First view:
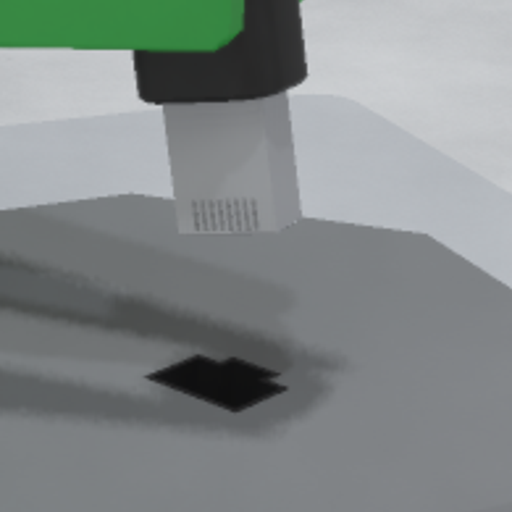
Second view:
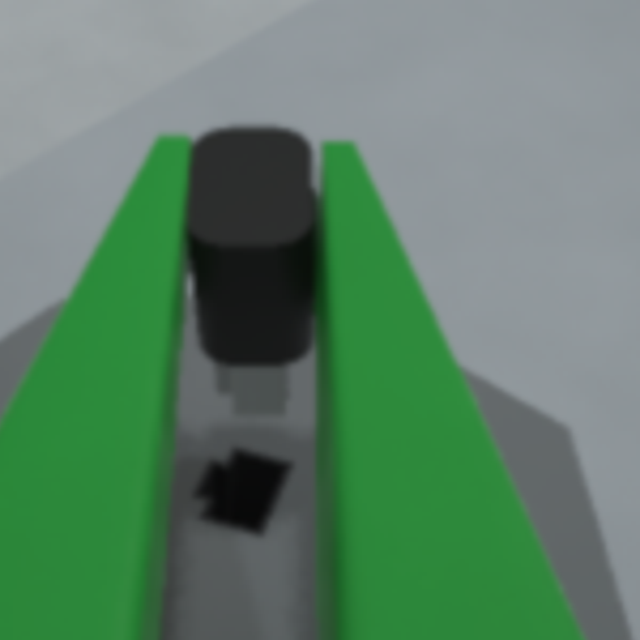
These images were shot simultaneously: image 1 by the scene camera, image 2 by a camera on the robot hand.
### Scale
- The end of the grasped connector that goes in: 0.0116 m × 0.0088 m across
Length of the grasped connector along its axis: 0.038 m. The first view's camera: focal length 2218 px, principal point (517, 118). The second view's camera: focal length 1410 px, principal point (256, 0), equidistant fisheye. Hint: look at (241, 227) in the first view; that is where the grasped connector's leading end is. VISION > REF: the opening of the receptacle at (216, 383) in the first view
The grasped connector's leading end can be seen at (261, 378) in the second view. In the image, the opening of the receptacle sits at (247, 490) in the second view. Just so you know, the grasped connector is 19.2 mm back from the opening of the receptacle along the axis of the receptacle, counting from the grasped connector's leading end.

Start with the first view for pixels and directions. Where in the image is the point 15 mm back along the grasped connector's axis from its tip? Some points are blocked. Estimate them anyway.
(224, 91)
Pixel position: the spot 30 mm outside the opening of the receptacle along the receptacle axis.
(222, 125)
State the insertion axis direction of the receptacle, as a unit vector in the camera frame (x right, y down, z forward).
[-0.06, 0.96, 0.29]
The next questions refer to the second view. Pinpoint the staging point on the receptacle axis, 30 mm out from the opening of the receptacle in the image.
(254, 335)
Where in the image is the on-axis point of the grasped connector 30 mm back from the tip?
(252, 232)
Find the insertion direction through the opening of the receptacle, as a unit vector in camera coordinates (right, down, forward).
[-0.03, 0.85, 0.52]
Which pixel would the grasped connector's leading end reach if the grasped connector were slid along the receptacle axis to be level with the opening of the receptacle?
(256, 474)
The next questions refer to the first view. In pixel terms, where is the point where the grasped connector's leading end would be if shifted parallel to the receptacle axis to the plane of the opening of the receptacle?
(236, 391)
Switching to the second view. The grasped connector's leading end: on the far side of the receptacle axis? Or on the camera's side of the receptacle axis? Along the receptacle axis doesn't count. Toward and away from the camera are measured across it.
far side
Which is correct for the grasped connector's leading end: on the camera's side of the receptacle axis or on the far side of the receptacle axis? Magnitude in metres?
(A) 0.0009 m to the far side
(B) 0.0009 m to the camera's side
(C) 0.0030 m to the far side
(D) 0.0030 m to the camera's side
C
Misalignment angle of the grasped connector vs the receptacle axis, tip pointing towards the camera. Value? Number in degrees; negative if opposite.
-10.7
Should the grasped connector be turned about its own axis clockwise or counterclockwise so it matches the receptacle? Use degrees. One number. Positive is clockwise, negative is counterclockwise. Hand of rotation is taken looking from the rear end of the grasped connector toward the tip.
17.4
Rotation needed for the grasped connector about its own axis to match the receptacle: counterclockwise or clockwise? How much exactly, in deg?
clockwise, 17.4 degrees
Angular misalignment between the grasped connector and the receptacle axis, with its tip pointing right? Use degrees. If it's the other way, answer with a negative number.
3.3
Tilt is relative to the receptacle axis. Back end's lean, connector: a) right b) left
b
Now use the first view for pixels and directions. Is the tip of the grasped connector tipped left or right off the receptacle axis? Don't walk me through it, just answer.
right
